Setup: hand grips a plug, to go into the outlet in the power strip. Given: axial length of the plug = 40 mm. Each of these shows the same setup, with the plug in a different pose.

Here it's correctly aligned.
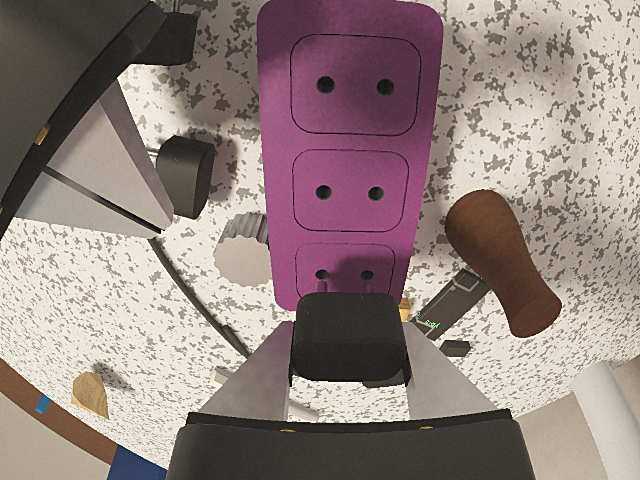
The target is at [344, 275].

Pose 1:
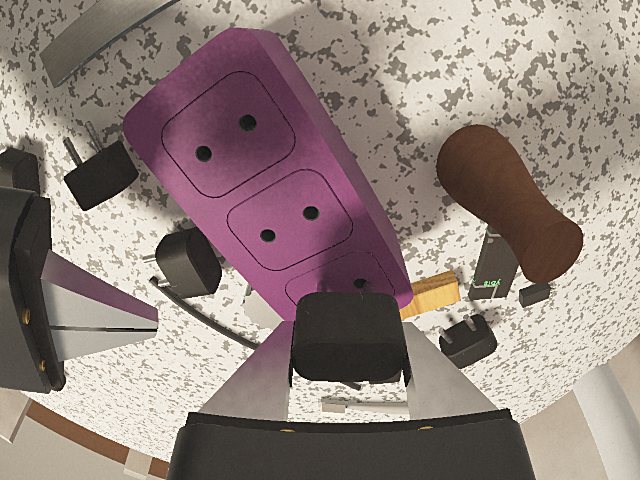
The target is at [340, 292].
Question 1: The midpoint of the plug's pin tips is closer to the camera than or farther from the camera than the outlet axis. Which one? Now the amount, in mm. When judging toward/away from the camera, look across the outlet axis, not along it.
closer, 4.7 mm

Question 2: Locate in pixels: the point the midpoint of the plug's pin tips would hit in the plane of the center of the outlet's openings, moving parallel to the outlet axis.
[345, 283]

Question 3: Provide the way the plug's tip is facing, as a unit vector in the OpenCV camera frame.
[0.02, -0.56, 0.82]

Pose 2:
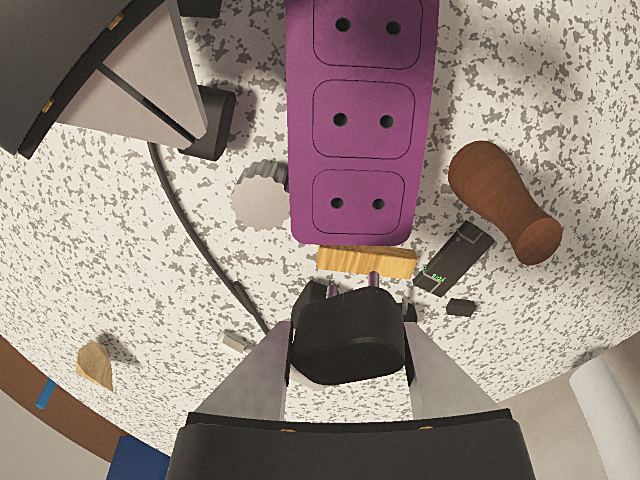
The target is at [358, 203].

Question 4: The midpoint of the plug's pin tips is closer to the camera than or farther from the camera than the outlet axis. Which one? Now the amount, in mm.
farther, 18.0 mm

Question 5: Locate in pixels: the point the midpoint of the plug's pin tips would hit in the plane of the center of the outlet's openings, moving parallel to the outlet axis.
[348, 237]

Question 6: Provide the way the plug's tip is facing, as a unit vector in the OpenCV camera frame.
[0.12, -0.63, 0.77]

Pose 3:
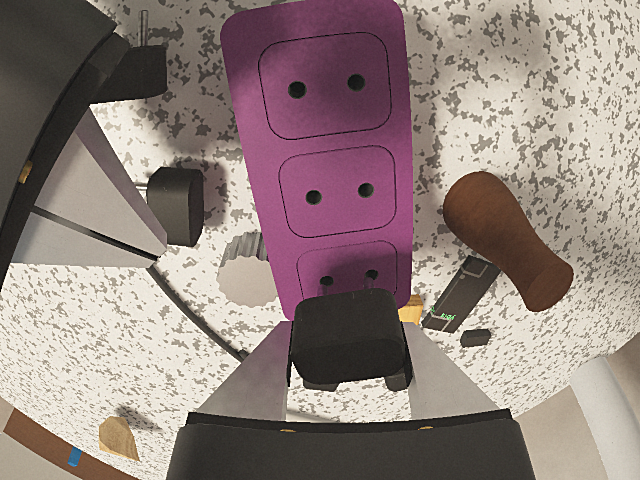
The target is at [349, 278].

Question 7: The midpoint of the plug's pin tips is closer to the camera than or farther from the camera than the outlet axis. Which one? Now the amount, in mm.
farther, 0.2 mm

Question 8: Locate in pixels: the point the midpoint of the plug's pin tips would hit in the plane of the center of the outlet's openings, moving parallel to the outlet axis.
[344, 279]

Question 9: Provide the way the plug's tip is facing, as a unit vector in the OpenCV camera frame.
[0.02, -0.56, 0.82]

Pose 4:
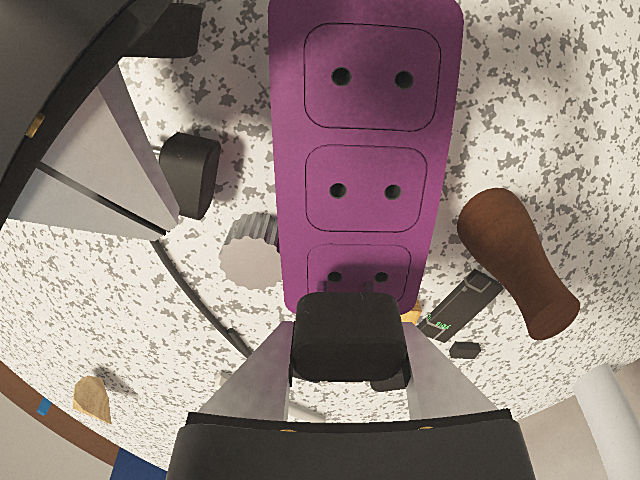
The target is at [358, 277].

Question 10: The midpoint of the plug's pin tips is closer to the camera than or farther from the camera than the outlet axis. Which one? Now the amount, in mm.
farther, 2.8 mm

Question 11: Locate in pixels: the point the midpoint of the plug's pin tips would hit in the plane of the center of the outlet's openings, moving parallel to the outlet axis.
[345, 283]

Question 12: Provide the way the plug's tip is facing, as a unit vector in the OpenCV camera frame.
[0.02, -0.56, 0.82]

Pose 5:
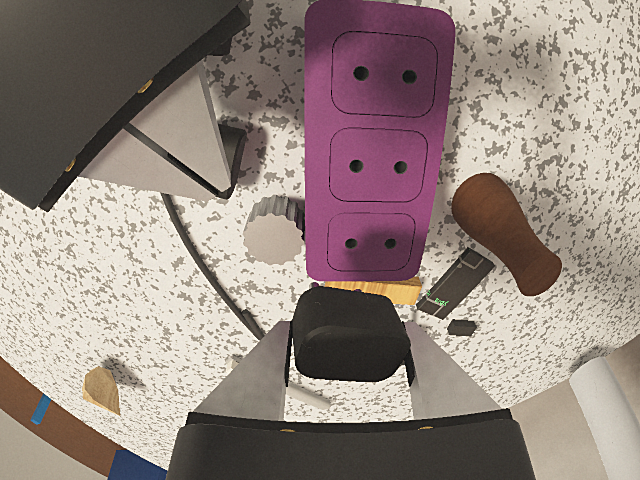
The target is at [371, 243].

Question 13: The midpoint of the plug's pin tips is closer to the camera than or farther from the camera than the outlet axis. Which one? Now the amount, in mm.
farther, 1.6 mm

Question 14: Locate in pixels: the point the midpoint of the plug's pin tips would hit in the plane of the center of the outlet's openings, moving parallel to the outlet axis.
[333, 252]

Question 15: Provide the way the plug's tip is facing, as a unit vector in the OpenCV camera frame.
[-0.12, -0.46, 0.88]

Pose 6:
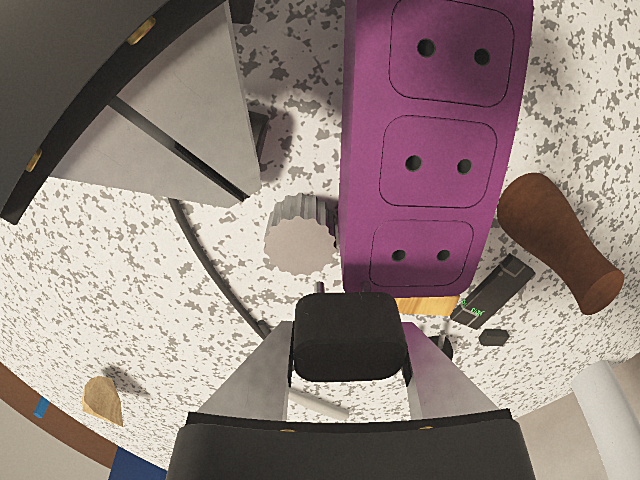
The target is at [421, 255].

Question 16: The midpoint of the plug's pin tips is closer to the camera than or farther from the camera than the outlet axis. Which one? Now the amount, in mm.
farther, 4.8 mm

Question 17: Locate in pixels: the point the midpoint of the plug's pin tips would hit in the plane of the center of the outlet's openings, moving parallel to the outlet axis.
[342, 283]

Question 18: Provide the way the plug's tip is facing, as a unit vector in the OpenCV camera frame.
[-0.02, -0.57, 0.82]

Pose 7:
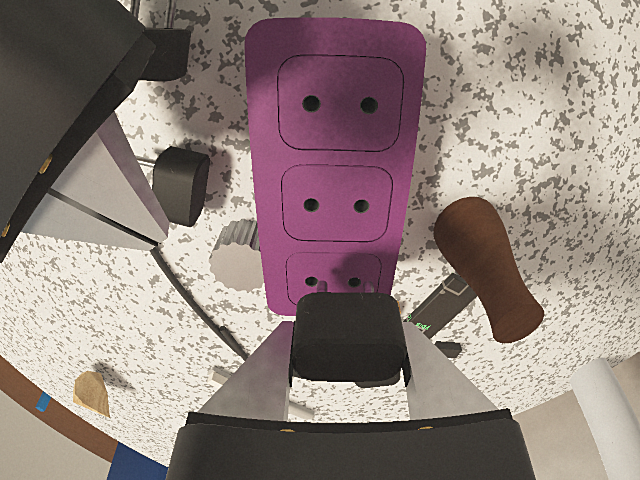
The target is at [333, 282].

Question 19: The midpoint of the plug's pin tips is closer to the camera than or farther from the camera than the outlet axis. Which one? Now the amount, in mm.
closer, 6.8 mm

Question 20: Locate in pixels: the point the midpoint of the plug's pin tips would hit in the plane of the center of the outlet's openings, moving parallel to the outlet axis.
[344, 270]

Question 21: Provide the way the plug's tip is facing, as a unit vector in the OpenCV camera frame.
[0.02, -0.57, 0.82]
